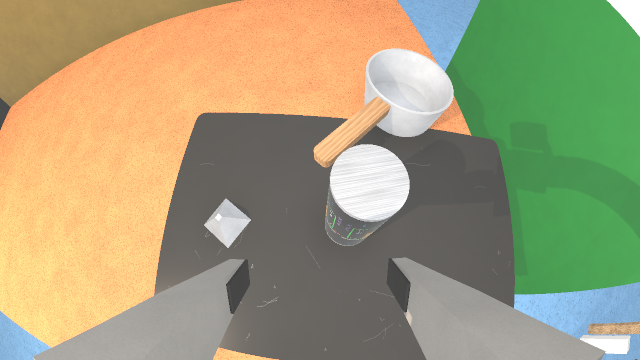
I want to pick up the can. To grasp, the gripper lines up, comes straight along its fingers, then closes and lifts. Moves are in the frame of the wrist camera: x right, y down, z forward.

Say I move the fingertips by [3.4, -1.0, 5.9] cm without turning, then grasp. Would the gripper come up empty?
Yes.

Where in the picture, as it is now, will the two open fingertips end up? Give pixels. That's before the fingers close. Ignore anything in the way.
[318, 231] and [411, 228]

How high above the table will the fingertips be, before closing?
10.4 cm

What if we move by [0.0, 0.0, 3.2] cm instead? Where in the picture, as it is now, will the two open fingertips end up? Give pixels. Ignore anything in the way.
[262, 254] and [374, 253]

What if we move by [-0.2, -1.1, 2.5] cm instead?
[256, 239] and [373, 238]
